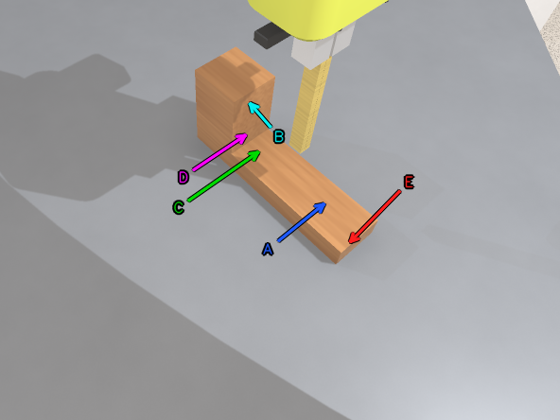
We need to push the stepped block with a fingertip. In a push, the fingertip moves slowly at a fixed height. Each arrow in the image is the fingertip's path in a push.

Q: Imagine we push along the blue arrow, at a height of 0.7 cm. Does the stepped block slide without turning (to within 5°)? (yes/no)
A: no

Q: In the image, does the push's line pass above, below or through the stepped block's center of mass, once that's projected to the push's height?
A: Below it

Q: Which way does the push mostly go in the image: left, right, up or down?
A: right

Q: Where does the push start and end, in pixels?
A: From [278, 240] to [323, 204]
